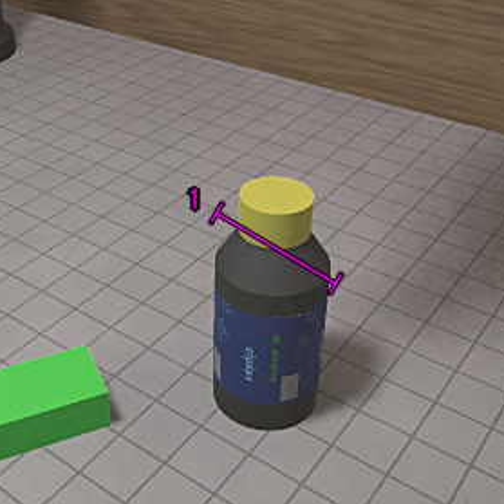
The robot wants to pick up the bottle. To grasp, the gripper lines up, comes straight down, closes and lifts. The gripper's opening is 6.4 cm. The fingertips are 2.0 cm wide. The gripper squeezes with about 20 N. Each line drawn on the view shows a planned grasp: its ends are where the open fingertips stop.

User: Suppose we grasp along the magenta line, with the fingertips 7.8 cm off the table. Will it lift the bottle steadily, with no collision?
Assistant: Yes.
